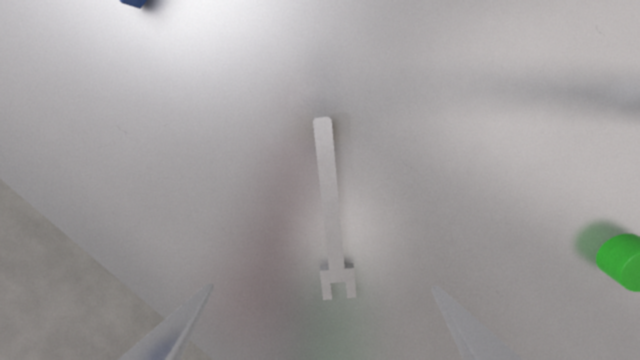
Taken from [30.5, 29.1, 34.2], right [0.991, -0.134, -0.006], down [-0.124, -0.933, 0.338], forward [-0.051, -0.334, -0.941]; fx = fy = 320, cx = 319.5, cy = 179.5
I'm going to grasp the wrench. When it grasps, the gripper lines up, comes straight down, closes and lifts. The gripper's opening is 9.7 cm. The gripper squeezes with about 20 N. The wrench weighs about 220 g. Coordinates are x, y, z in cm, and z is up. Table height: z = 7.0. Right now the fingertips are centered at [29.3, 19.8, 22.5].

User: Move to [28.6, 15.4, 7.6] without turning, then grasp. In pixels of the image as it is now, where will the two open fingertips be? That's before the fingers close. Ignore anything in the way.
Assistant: [269, 221] and [373, 222]

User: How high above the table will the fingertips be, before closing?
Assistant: 0.6 cm

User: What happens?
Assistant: It's held firmly, and lifts cleanly.

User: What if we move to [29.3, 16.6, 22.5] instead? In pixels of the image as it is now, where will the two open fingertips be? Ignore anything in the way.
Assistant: [230, 342] and [432, 344]

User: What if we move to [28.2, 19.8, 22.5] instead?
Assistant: [189, 289] and [406, 291]
